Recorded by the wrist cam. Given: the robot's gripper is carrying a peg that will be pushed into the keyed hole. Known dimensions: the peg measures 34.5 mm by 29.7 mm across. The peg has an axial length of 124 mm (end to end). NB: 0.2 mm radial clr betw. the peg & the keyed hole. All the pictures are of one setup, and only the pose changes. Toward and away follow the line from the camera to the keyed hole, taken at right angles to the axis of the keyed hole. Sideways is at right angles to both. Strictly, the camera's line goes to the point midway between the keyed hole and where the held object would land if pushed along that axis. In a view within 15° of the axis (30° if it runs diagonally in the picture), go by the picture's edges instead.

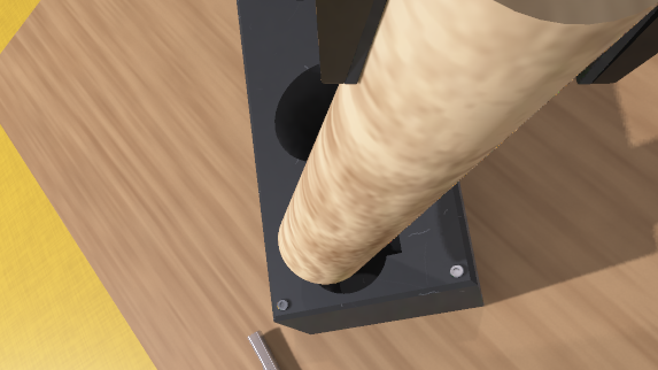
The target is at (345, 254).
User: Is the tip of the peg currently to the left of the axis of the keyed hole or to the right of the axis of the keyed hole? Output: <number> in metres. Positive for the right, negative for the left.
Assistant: +0.0004
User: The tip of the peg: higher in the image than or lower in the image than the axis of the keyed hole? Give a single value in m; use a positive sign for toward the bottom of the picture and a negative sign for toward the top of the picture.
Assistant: +0.0023
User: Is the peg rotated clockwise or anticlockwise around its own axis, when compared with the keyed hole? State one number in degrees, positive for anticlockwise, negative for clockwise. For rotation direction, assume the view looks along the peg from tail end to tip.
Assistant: -1.8
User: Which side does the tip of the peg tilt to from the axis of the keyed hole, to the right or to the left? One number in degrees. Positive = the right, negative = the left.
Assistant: -28.7

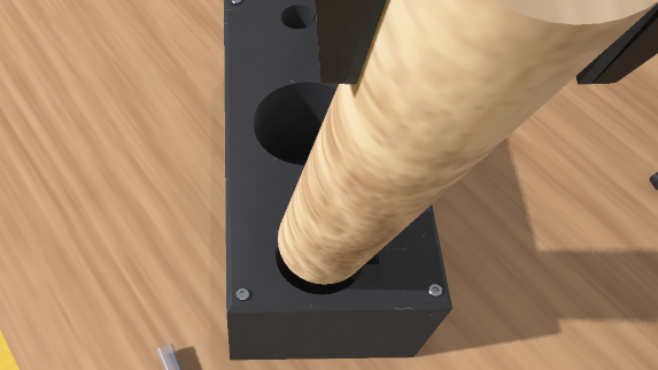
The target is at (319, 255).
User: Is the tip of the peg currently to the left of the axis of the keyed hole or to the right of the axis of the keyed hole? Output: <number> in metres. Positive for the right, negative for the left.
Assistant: 0.0000
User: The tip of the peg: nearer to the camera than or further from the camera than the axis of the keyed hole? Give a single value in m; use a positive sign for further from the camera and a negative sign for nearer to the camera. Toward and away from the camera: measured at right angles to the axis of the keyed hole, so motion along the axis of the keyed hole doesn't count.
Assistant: +0.0001
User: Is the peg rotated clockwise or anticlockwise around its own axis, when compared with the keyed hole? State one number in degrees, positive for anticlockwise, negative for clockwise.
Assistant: +8.4
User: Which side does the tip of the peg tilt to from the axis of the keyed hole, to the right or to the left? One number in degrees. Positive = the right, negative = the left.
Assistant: -7.7

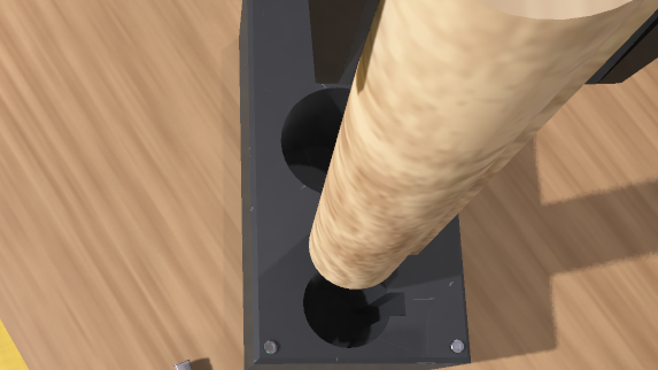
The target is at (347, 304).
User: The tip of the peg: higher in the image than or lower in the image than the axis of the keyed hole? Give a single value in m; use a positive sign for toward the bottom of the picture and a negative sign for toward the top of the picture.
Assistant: -0.0175
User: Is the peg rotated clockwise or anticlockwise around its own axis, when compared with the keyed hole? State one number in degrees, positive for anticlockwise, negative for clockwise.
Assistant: -0.2
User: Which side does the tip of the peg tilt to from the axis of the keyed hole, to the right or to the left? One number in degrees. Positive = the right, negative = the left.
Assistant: +5.4

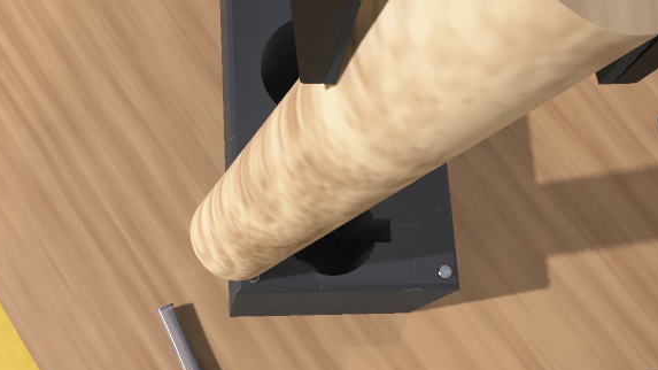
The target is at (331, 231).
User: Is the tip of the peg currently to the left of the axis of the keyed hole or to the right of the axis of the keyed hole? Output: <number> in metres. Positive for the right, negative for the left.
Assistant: -0.0279
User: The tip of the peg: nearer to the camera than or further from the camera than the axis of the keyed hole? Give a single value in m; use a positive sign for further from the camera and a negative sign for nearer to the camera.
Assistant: -0.0164
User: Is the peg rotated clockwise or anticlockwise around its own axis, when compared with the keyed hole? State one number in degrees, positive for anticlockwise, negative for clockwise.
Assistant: -1.3
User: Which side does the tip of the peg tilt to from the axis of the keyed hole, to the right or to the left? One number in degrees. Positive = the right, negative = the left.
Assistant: -14.5

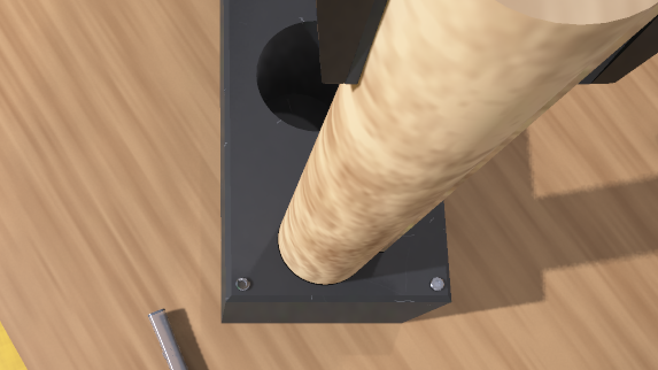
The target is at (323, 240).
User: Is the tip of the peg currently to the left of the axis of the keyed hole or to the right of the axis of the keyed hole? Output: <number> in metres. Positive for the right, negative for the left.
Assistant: 0.0000
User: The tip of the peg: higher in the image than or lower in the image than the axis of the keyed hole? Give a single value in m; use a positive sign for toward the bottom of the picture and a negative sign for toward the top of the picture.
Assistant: 0.0000
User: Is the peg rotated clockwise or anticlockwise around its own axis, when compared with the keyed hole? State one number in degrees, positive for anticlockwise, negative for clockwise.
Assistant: 0.0
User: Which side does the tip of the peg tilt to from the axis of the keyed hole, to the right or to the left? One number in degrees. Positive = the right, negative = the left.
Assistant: 0.0

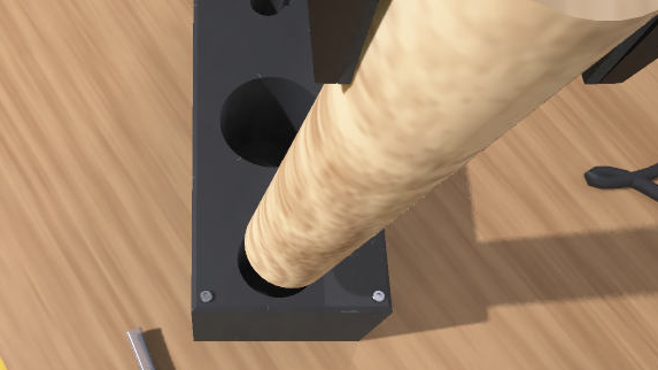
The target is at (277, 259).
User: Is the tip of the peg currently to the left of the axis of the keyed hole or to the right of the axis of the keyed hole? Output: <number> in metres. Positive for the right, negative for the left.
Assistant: +0.0021
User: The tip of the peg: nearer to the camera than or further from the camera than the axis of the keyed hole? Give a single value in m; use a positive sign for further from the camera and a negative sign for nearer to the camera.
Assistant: -0.0043
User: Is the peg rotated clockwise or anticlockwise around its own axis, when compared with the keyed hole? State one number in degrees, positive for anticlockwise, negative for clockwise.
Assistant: +1.0
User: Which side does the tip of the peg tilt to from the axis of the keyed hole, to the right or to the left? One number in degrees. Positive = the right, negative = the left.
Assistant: -7.6

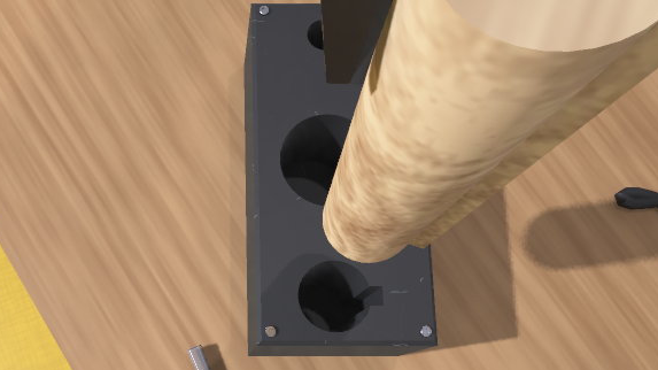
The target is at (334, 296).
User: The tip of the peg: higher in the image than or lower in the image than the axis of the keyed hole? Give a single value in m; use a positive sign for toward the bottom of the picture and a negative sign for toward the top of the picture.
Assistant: -0.0160
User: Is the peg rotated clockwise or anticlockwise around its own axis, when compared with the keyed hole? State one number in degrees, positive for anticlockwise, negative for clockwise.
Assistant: -21.2
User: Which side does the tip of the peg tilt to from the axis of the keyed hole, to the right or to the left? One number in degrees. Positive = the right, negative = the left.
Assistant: +7.0
